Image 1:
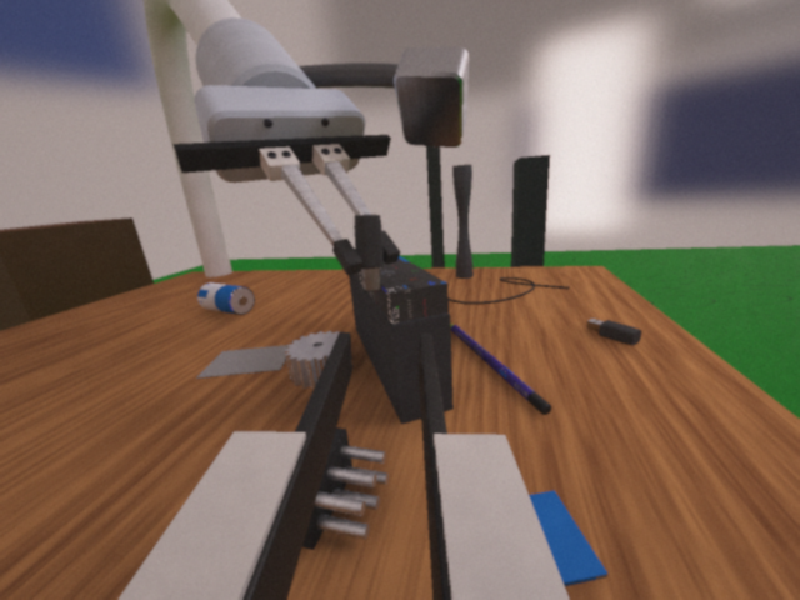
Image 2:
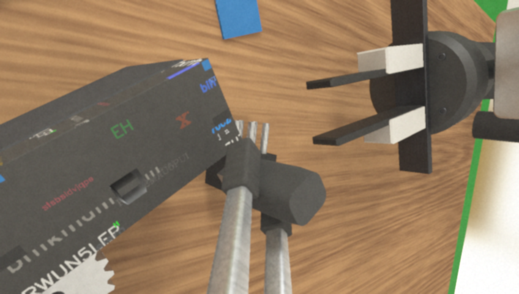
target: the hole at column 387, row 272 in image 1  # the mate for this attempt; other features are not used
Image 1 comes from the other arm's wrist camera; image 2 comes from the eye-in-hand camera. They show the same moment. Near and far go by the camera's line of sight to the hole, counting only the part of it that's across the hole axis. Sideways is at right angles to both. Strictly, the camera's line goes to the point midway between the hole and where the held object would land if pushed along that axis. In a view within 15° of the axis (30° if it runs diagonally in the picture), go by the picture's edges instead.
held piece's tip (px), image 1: [371, 288]
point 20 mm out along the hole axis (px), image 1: [384, 239]
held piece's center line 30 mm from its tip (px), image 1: [367, 229]
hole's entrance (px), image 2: [130, 187]
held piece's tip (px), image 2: [229, 174]
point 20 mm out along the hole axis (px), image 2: [159, 208]
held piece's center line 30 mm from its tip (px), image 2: [289, 193]
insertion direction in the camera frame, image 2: [-0.65, -0.15, 0.74]
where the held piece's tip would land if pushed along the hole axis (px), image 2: [228, 174]
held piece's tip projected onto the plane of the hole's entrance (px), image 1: [371, 289]
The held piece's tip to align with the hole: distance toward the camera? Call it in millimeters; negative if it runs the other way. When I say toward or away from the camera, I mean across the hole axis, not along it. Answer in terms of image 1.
-32.2
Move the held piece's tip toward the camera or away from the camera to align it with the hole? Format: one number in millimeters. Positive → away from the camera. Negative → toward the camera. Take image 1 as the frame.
32.2
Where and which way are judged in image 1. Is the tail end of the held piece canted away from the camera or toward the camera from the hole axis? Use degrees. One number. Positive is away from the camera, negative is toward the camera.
1
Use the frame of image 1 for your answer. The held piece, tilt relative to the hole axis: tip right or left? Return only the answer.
left
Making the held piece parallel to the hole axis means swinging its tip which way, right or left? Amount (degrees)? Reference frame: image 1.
right, 3 degrees
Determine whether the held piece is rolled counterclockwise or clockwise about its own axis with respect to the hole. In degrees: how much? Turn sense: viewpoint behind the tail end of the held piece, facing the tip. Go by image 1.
counterclockwise, 3 degrees
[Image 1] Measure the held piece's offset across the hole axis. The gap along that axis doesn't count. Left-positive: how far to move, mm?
-10.1 mm
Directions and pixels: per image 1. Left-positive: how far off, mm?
10.1 mm
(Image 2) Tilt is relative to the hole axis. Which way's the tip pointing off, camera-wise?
Away from the camera.
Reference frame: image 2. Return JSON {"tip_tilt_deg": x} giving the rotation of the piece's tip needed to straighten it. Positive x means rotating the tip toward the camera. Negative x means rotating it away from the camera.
{"tip_tilt_deg": 3}
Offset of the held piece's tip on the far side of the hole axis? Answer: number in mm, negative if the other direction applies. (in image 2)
29.2
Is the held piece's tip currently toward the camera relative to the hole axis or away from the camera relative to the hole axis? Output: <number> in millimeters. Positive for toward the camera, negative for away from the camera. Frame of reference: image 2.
-29.2
